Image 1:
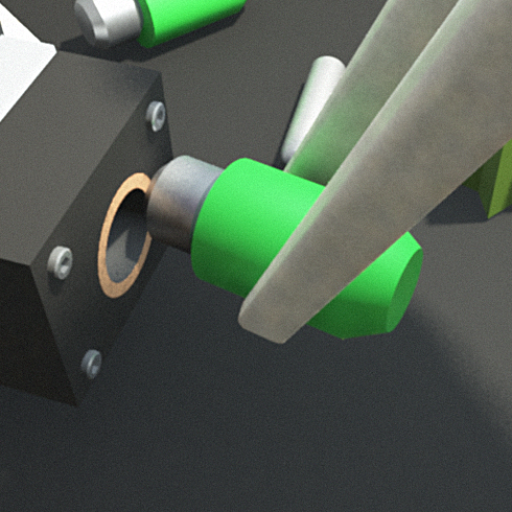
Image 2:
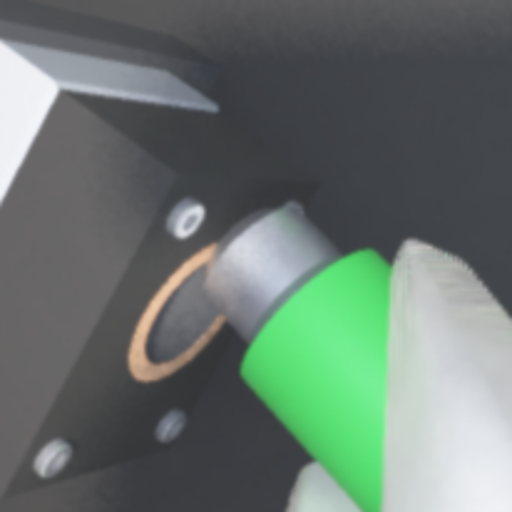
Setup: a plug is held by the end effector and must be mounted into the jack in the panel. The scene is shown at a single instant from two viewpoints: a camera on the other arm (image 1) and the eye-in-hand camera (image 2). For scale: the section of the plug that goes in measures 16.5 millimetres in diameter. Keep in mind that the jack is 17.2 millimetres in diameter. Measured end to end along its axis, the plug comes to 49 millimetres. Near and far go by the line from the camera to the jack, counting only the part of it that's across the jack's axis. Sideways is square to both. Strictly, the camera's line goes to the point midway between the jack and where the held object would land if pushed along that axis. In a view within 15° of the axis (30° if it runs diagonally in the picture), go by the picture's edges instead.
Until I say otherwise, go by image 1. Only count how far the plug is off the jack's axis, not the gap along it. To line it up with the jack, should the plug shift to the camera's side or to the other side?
the camera's side
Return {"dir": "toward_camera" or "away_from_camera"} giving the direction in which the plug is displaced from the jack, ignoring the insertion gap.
{"dir": "away_from_camera"}
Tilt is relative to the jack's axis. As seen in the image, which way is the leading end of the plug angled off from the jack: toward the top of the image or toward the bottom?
top
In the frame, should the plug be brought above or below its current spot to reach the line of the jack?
Below
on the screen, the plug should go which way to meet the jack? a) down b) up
a
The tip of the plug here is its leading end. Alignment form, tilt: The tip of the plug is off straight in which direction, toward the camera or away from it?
The tip is off straight by 7° away from the camera.
